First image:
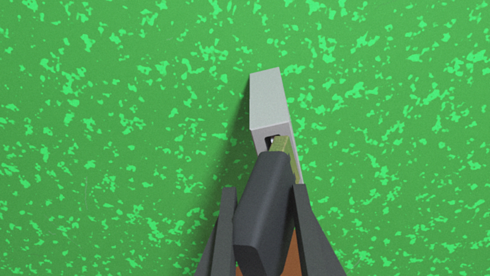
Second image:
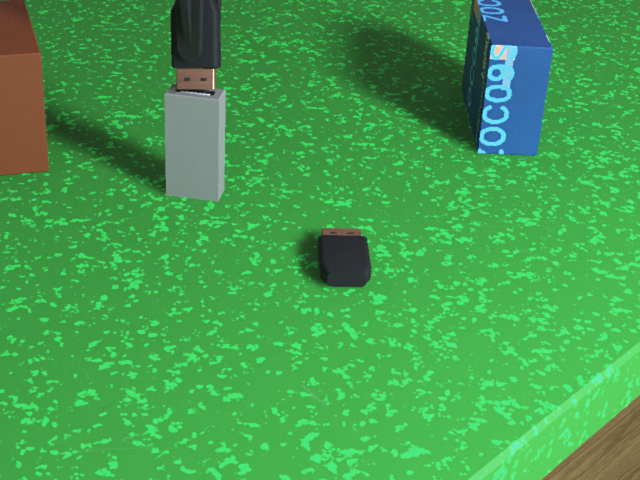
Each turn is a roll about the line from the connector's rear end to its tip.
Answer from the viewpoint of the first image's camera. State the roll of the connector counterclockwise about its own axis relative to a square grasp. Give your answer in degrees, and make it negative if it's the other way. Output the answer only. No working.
12

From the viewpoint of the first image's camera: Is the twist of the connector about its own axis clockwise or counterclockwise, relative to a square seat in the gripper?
counterclockwise
